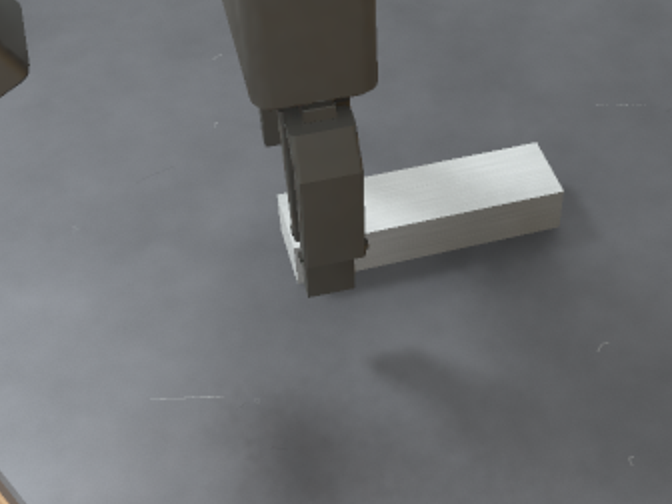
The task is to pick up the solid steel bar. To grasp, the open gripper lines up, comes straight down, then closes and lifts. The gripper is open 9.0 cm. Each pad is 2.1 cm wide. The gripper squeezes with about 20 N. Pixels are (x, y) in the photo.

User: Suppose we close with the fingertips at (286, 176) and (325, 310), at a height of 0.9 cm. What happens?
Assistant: It swings in the fingers, since they grip too far from its center of mass.
